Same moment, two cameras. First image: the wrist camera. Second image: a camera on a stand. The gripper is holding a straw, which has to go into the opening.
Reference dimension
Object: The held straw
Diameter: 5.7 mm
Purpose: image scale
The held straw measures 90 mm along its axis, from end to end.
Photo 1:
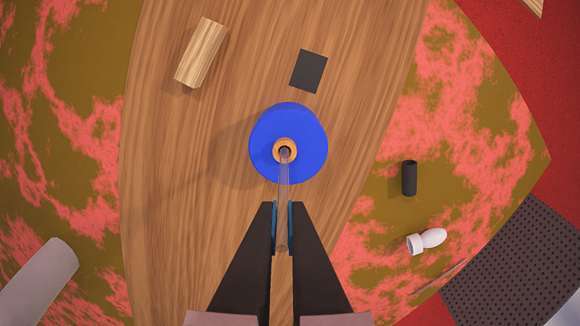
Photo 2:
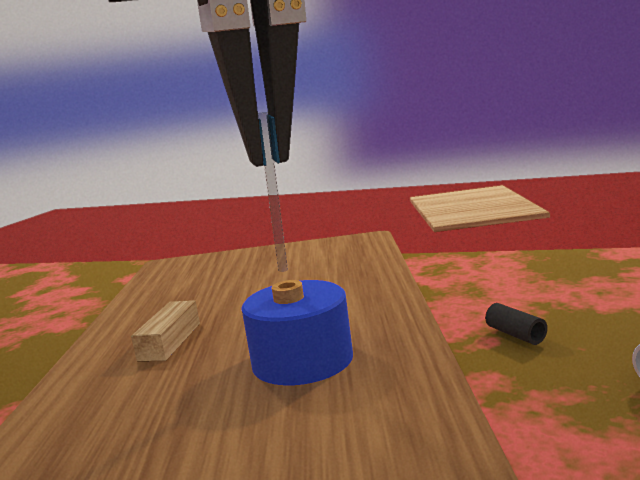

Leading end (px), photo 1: (284, 150)
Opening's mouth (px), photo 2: (286, 285)
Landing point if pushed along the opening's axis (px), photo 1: (284, 147)
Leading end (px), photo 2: (283, 269)
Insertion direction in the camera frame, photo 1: [0.00, -0.37, 0.93]
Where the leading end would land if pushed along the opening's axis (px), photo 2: (285, 283)
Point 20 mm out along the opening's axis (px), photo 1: (284, 162)
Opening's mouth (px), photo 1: (284, 152)

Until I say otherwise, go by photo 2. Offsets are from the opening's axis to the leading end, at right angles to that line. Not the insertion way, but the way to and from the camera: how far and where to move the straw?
3.6 mm closer to the camera

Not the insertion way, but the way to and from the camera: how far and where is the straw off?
3.6 mm too far from the camera

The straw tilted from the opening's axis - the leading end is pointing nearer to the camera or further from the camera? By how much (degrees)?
Further, 7°

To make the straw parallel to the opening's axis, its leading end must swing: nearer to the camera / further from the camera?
Nearer
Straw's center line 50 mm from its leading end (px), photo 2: (272, 186)
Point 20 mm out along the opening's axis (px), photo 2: (281, 251)
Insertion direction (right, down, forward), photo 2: [0.13, 0.96, 0.26]
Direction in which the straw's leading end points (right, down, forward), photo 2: [0.09, 0.92, 0.37]

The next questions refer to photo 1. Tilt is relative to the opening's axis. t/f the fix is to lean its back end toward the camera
true

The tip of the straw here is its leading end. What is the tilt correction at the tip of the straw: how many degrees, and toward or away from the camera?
7° away from the camera
